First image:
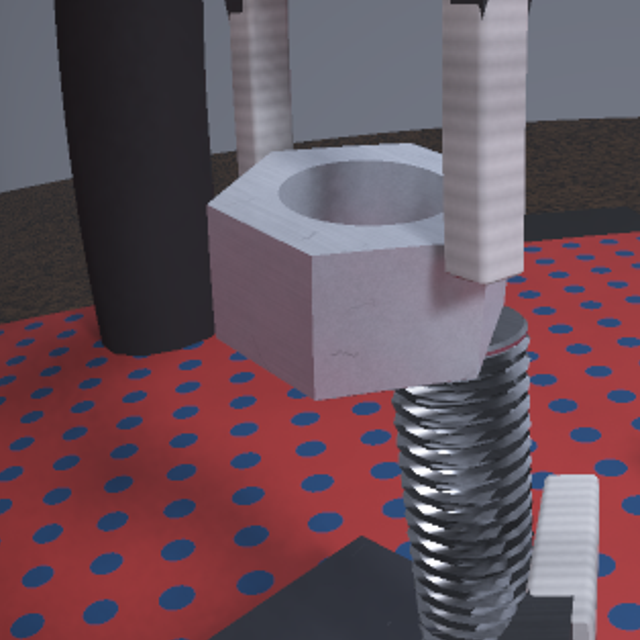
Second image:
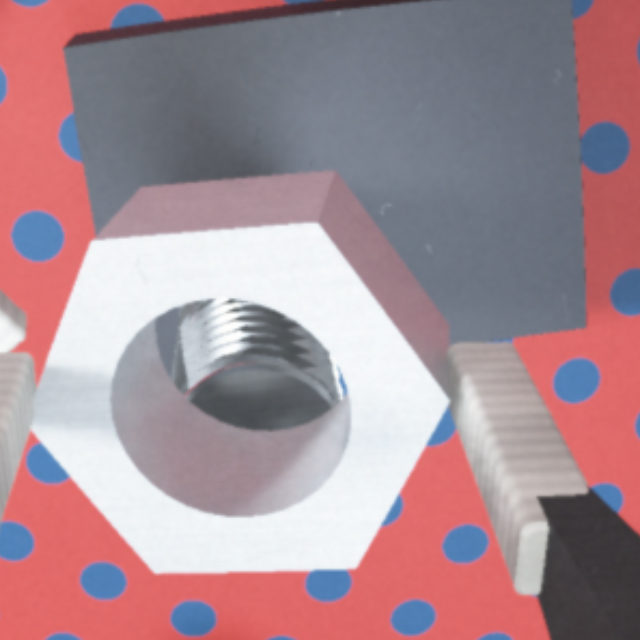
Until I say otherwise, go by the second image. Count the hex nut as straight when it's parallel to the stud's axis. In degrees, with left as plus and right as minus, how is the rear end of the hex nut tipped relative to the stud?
+10°
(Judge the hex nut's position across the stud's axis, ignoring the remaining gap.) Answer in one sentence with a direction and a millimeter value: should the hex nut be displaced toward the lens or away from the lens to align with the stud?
It should be displaced 17.9 mm away from the lens.
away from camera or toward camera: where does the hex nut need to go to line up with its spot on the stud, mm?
away from camera, 17.9 mm
